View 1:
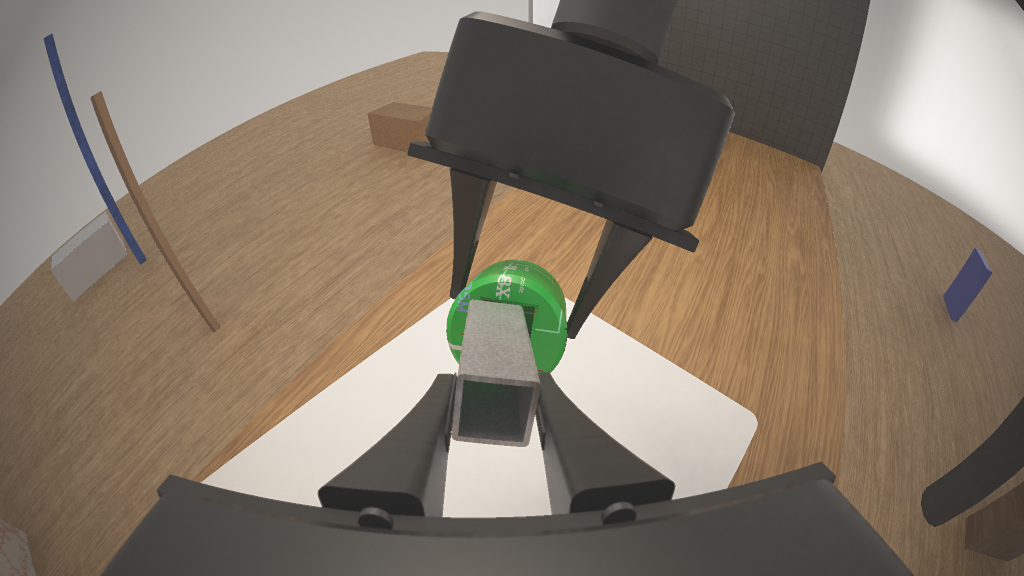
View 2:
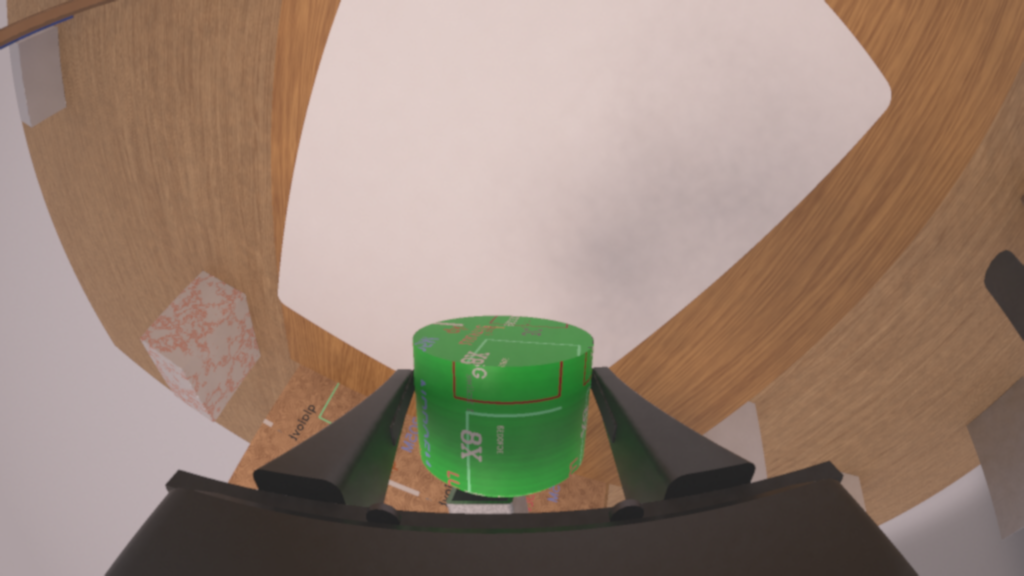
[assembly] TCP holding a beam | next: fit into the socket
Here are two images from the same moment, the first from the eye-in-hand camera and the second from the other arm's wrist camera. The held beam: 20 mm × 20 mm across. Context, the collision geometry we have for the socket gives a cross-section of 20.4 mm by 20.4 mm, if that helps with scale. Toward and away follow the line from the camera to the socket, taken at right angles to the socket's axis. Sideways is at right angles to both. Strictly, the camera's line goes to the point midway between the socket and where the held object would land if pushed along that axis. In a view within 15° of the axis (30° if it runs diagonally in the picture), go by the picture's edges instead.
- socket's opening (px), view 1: (505, 328)
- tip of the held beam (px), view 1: (493, 327)
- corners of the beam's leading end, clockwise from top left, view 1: (469, 299), (523, 305), (515, 354), (463, 348)
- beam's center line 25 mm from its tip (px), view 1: (493, 356)
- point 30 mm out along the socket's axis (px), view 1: (493, 358)
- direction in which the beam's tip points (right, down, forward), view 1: [-0.05, -0.27, 0.96]
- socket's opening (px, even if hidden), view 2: (499, 458)
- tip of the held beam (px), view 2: (484, 484)
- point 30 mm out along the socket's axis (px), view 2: (499, 529)
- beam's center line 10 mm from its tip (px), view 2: (490, 508)
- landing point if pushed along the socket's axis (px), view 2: (484, 461)
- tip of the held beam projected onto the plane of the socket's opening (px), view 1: (496, 320)
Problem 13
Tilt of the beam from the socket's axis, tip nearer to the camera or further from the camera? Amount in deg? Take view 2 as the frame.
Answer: 1 deg further
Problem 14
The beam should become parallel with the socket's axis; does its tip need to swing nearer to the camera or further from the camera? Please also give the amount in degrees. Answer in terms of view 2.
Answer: 1 deg nearer
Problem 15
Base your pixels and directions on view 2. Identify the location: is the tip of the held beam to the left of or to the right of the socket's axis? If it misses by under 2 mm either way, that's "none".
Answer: left
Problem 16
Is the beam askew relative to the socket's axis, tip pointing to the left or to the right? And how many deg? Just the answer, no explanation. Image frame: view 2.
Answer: 10 deg left
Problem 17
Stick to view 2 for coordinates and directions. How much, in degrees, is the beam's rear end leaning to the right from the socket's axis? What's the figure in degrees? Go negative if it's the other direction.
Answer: 10
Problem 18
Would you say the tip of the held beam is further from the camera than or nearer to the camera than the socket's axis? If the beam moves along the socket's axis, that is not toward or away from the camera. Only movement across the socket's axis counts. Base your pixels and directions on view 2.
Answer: nearer
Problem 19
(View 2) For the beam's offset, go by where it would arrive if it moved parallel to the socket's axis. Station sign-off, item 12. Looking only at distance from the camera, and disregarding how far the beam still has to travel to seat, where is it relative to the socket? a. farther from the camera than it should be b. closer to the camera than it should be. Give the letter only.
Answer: b
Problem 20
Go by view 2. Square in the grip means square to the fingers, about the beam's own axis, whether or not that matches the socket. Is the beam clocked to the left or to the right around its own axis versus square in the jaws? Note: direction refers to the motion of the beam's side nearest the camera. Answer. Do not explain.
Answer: right
